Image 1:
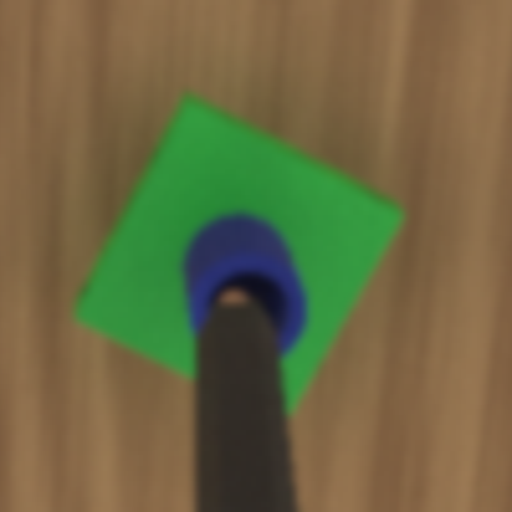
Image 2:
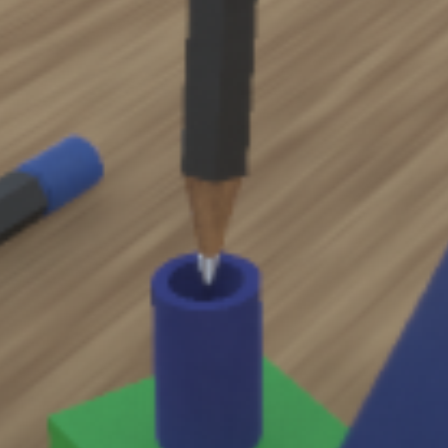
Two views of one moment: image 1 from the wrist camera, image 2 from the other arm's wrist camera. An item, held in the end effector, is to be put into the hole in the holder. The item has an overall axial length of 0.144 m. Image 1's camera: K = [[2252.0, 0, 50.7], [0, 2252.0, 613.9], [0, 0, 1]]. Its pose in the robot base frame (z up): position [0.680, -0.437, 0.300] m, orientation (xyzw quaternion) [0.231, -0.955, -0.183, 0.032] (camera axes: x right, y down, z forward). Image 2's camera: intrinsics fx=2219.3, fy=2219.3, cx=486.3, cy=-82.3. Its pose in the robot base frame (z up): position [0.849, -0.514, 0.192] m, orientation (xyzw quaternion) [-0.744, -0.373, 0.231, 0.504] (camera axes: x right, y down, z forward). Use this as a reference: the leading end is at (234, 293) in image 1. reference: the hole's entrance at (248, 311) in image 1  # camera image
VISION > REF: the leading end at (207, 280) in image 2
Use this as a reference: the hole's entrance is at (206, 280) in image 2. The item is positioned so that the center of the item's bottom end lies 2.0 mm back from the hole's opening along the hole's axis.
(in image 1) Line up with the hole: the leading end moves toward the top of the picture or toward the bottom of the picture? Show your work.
Leading end at (234, 293), hole at (248, 311)
Gap along the axis ≈ 2.0 mm
Pushed straight in, it lands at (233, 289)
Its miss has a component of 22.3 px toward the top of the picture
Scale that way ≈ 8.27 px/mm
Offset = 22.3 / 8.27 = 2.7 mm
Final answer: Down
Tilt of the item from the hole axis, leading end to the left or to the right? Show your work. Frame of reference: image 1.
Leading end at (234, 293)
50 mm back along its center line: (242, 444)
If it were straight, that would be at (261, 413)
The difference has a component of 17.3 px to the left
At about 10.29 px/mm, that's 17.3 / 10.29 = 1.7 mm
Its back end leans asin(1.7 / 50) = 2° that way, so its leading end points to the right
Final answer: Right
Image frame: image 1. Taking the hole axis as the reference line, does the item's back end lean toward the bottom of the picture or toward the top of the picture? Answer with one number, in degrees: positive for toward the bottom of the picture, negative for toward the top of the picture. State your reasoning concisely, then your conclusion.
Leading end at (234, 293)
50 mm back along its center line: (242, 444)
If it were straight, that would be at (261, 413)
The difference has a component of 31.6 px toward the bottom of the picture
At about 9.88 px/mm, that's 31.6 / 9.88 = 3.2 mm
Its back end leans asin(3.2 / 50) = 4° that way, so its leading end points toward the top of the picture
Final answer: +4
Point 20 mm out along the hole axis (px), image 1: (258, 355)
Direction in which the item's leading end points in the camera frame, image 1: [0.06, -0.42, 0.90]
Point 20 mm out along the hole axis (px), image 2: (203, 143)
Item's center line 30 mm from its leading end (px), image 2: (219, 65)
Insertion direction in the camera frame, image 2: [-0.03, 0.92, 0.38]
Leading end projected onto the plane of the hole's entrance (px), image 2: (207, 293)
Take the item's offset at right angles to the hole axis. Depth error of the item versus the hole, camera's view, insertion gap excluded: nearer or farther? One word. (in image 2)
nearer
